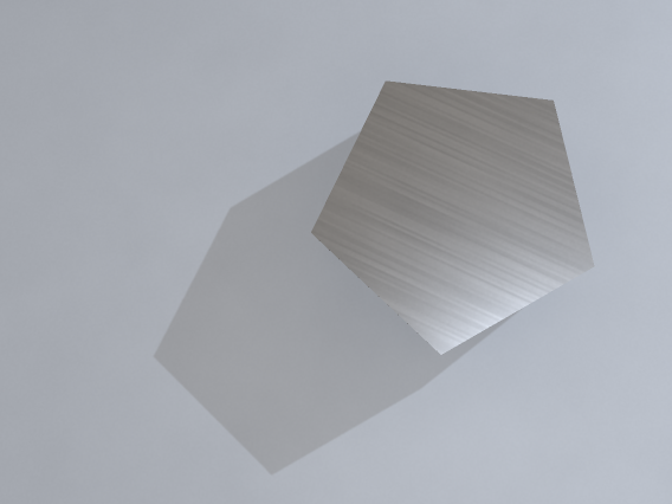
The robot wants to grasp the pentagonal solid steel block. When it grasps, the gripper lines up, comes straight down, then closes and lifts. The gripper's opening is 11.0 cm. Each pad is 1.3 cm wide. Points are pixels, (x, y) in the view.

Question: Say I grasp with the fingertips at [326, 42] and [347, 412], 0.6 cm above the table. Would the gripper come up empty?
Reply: Yes.
